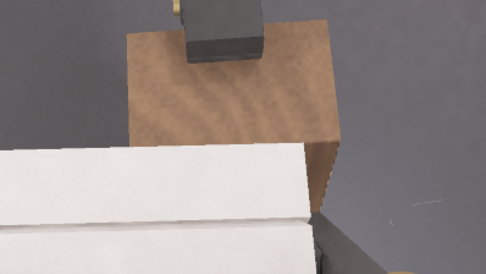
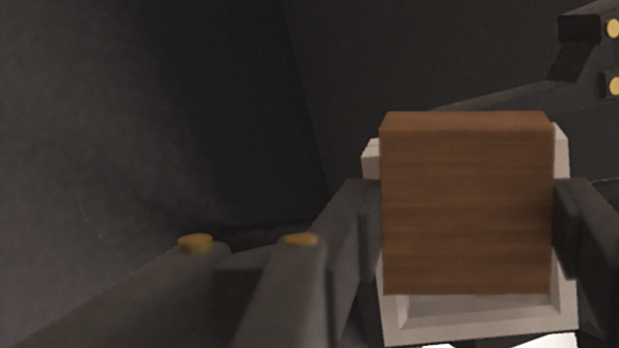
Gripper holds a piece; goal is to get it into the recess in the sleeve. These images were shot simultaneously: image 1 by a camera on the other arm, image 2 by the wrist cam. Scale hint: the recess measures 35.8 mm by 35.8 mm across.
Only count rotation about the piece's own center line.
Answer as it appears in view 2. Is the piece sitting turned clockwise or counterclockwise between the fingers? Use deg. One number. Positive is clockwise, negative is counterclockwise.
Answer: 0
